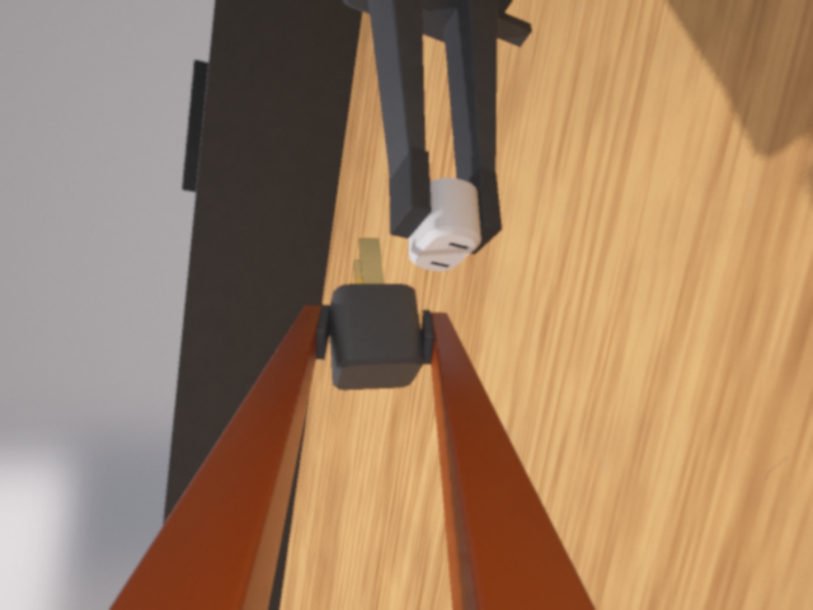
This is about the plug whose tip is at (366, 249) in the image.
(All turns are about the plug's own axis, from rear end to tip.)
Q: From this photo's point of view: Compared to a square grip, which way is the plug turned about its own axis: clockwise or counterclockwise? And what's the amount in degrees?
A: 7.5° clockwise

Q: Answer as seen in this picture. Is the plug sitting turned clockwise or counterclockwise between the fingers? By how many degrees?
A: 7.5° clockwise
